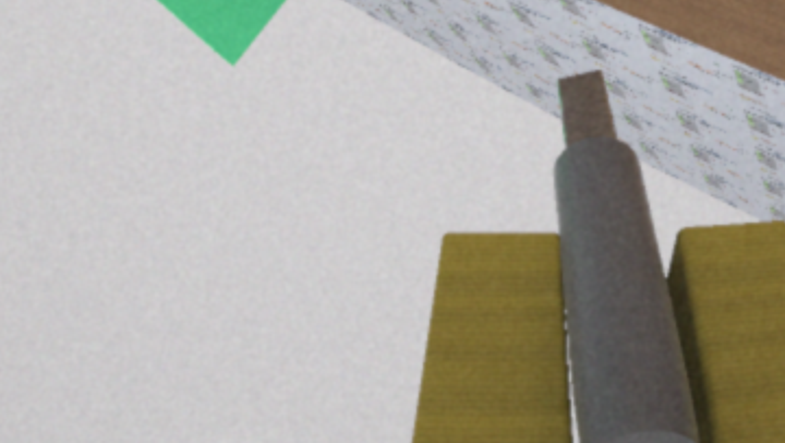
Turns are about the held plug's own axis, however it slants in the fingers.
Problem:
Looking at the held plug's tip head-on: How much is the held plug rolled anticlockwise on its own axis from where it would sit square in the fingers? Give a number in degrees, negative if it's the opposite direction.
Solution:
-14

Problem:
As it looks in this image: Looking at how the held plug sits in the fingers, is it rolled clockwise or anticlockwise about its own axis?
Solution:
anticlockwise

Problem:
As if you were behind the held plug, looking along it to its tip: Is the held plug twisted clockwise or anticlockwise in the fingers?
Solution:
anticlockwise
